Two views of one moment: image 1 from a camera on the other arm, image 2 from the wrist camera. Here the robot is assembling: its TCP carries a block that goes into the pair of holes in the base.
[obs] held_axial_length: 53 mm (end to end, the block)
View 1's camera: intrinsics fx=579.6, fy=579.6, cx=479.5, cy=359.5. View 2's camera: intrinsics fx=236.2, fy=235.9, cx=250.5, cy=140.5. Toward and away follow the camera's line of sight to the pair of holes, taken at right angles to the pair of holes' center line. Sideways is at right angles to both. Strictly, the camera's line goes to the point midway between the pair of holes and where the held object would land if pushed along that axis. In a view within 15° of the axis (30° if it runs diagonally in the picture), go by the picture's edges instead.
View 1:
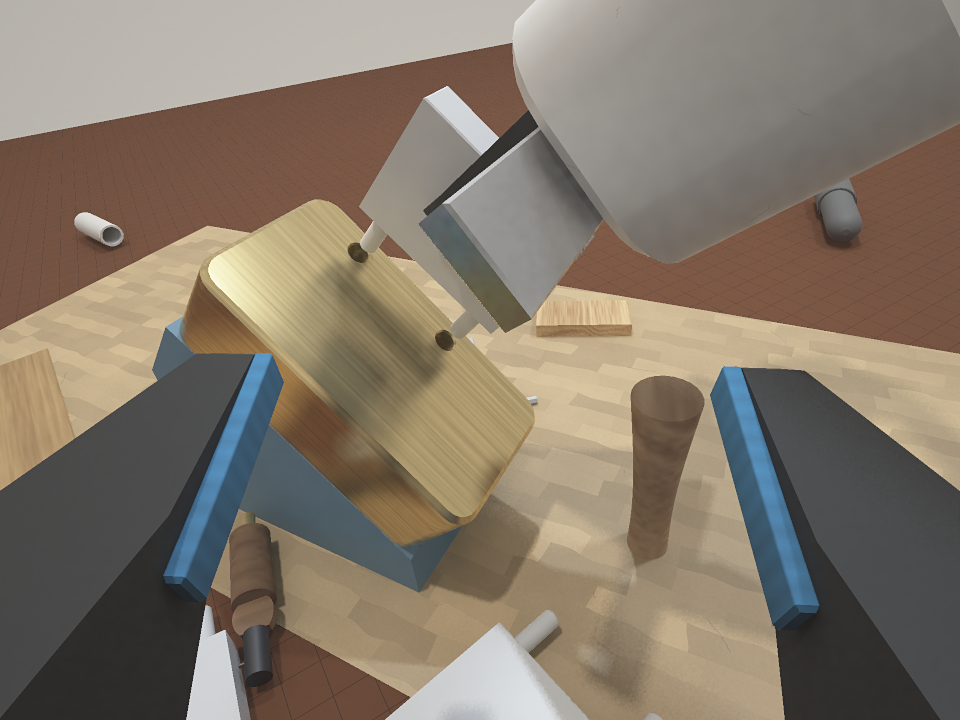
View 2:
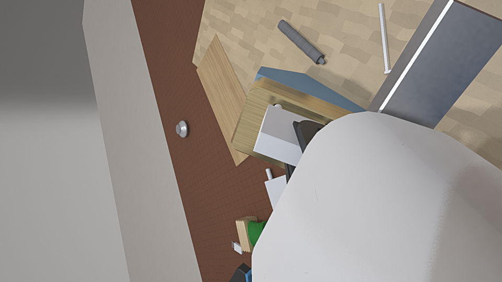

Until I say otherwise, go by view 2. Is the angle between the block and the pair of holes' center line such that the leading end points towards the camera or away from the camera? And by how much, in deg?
0°
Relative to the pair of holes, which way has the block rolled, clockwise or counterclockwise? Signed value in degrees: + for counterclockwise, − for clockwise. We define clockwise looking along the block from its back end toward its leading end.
2
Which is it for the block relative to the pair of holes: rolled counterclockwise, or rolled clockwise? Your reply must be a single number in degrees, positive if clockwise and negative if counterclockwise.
-2
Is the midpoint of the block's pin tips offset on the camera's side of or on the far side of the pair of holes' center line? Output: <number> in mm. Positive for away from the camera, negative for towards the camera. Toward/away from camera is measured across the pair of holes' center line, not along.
-1.8
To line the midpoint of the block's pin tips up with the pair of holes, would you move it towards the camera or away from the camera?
Away
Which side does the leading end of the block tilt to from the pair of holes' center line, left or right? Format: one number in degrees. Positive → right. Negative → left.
1
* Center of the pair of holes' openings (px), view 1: [402, 297]
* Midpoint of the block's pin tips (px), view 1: [412, 289]
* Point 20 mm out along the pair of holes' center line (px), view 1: [435, 259]
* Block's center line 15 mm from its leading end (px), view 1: [436, 261]
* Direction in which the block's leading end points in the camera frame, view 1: [-0.53, 0.44, 0.72]
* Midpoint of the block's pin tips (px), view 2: [304, 117]
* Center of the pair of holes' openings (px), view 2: [301, 118]
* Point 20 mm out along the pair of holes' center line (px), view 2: [302, 131]
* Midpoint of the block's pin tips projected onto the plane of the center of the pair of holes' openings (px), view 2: [304, 115]
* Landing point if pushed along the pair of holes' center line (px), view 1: [408, 294]
